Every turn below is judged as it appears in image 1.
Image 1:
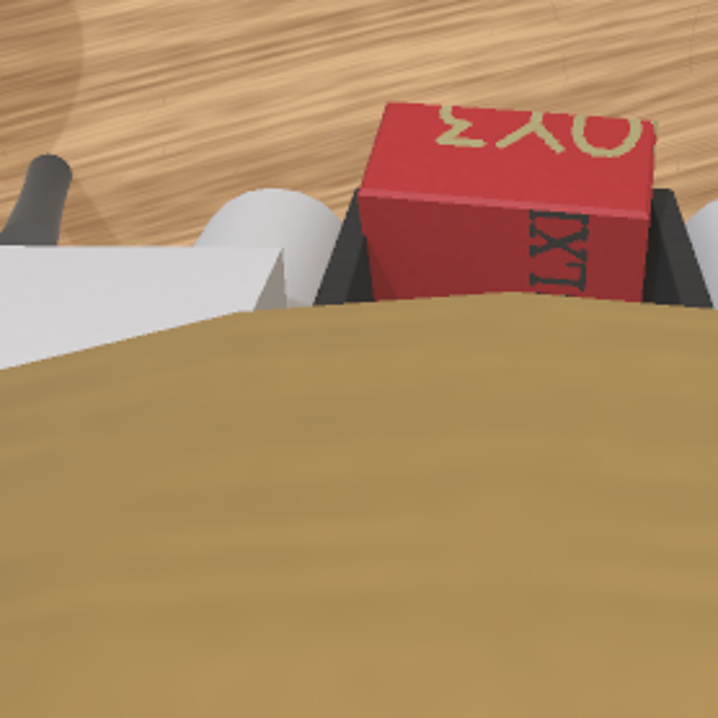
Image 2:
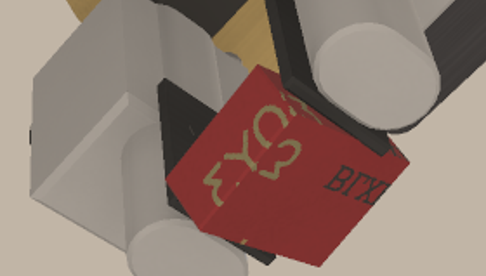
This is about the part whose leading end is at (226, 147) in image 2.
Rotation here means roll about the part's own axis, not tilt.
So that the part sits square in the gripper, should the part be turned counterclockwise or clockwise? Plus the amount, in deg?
Counterclockwise, 7°
